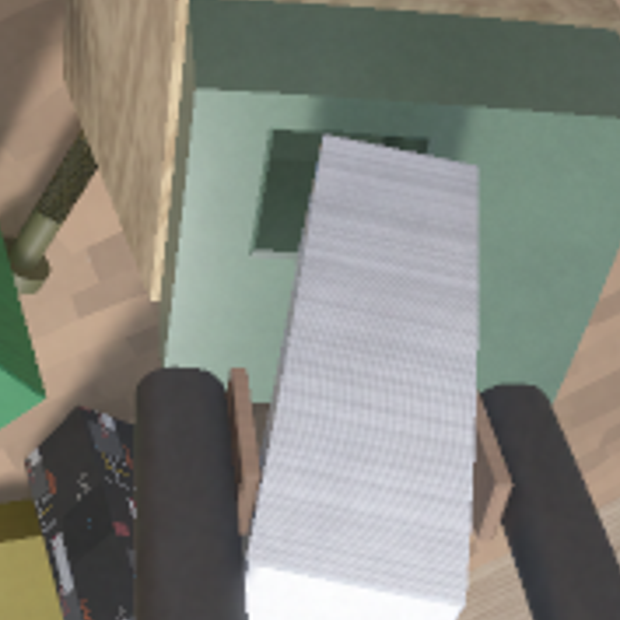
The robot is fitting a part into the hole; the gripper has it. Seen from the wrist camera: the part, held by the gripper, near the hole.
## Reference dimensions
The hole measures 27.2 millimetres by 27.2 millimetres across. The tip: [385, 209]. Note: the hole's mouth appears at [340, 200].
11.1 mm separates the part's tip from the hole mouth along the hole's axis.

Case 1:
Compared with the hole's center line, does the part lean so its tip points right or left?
Right
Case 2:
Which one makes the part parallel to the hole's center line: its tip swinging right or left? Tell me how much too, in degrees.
11° left
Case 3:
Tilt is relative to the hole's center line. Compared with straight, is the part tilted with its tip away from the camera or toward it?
It's tilted with its tip away from the camera.
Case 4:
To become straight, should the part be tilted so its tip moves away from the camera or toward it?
It should be tilted so its tip moves toward the camera.
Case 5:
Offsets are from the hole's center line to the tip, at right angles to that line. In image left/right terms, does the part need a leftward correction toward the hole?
Yes
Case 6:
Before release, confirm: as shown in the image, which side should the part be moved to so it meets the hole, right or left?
Left
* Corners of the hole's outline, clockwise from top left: [274, 132], [430, 142], [399, 261], [254, 254]
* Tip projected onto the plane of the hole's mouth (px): [375, 167]
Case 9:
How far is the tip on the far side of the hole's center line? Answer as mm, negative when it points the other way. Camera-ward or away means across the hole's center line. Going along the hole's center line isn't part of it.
-5
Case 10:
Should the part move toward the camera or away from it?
away
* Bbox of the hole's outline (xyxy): [254, 132, 430, 261]
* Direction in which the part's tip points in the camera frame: [0.29, -0.63, 0.72]
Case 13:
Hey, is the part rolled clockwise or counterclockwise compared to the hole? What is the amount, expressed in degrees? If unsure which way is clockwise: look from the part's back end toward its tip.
1° clockwise
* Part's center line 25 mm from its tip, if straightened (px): [408, 317]
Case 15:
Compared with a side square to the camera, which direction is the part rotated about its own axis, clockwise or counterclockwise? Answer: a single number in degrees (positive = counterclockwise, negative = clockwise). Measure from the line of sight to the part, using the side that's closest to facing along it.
-8
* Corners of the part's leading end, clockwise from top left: [326, 135], [473, 165], [438, 277], [301, 249]
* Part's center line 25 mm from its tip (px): [375, 312]
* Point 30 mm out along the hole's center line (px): [362, 322]
